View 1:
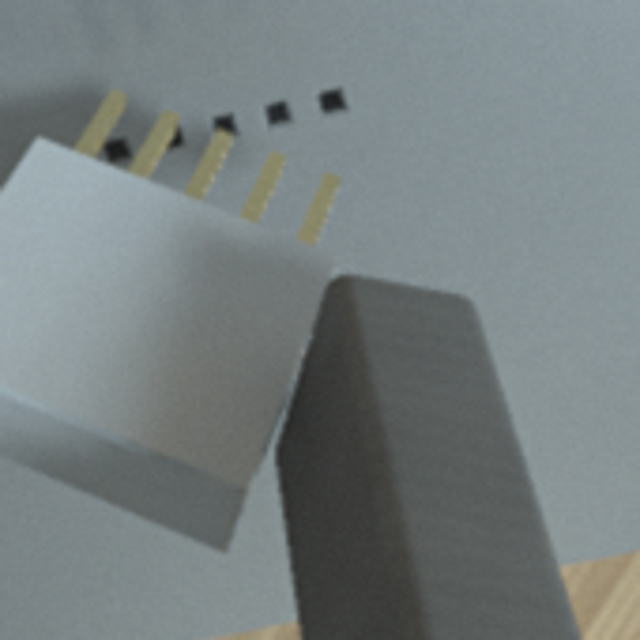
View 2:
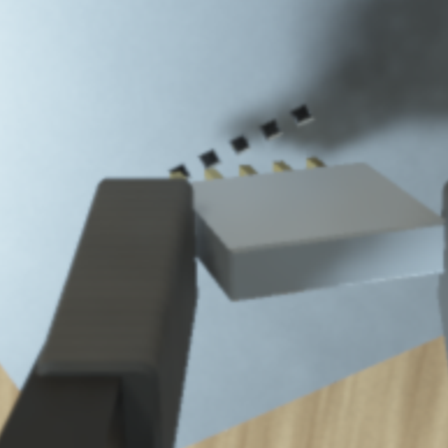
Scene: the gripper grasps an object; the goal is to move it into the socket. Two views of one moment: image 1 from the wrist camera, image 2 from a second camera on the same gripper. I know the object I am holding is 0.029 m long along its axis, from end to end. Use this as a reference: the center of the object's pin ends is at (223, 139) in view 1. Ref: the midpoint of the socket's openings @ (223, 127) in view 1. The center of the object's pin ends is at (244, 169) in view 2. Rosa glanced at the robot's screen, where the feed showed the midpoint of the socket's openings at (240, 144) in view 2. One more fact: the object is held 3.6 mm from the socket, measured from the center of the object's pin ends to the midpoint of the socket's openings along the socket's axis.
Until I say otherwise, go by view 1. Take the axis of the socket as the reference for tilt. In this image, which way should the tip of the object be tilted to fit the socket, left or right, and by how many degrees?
Left, 20 degrees

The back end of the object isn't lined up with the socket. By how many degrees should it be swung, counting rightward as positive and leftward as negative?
+20°

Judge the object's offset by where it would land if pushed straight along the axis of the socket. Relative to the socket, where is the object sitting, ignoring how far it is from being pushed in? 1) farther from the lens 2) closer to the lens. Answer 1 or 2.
2

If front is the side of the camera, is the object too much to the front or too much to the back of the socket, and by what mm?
Too much to the front, 1.3 mm.

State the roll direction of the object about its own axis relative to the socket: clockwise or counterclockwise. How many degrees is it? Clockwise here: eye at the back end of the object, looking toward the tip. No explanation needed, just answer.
clockwise, 27°

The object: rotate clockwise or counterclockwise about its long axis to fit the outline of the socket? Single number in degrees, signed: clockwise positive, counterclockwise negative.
-27

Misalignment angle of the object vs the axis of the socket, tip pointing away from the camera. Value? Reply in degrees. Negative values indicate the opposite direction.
-1

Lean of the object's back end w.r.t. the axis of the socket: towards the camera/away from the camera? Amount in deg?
away, 1°
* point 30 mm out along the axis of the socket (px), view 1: (264, 429)
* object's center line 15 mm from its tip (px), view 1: (147, 283)
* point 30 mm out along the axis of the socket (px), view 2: (222, 288)
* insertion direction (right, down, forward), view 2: [0.00, -0.46, 0.89]
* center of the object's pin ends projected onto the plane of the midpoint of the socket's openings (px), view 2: (245, 155)
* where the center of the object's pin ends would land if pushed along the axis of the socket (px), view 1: (219, 110)

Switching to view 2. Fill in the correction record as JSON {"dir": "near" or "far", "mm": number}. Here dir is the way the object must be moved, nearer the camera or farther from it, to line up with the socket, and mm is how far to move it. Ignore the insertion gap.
{"dir": "near", "mm": 1.1}
